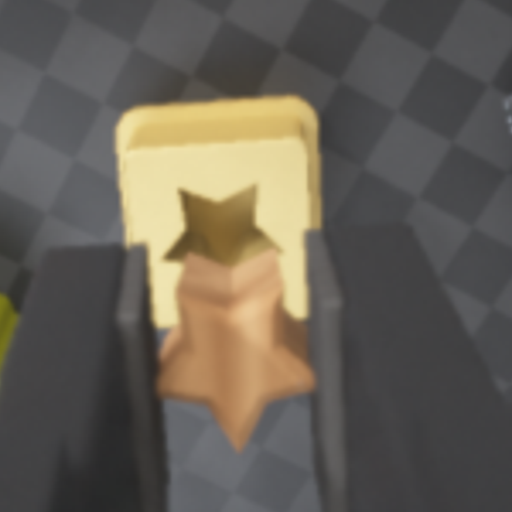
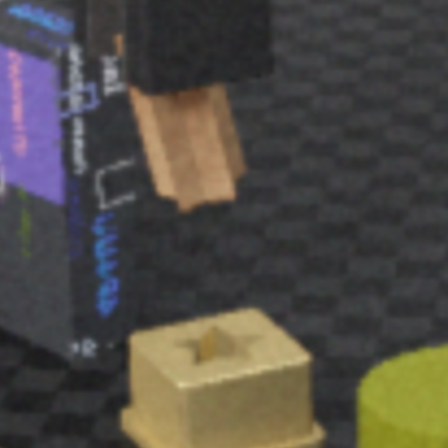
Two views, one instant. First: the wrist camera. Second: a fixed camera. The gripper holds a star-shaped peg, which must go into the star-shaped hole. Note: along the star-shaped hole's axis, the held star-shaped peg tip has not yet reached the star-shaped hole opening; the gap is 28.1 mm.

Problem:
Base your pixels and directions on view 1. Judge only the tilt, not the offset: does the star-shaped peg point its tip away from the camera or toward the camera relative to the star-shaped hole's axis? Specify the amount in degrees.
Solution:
away, 13°

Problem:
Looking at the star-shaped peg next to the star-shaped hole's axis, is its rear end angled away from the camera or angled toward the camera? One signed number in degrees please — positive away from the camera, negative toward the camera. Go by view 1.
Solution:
-13

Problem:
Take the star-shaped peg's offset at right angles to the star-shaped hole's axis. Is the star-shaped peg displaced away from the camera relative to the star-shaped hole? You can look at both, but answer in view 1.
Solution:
No
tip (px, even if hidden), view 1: (235, 307)
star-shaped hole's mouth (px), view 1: (221, 237)
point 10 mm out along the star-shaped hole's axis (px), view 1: (220, 261)
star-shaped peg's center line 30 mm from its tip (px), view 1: (234, 359)
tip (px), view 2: (205, 193)
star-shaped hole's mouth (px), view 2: (219, 345)
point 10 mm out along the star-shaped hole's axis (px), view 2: (217, 293)
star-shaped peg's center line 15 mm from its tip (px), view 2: (184, 116)
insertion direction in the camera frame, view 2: [0.02, 0.94, 0.35]
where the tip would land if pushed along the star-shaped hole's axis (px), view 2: (210, 343)
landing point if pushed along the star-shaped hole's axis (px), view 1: (234, 230)

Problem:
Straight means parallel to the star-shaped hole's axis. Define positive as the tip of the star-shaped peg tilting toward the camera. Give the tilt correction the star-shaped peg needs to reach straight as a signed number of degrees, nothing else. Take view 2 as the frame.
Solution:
5
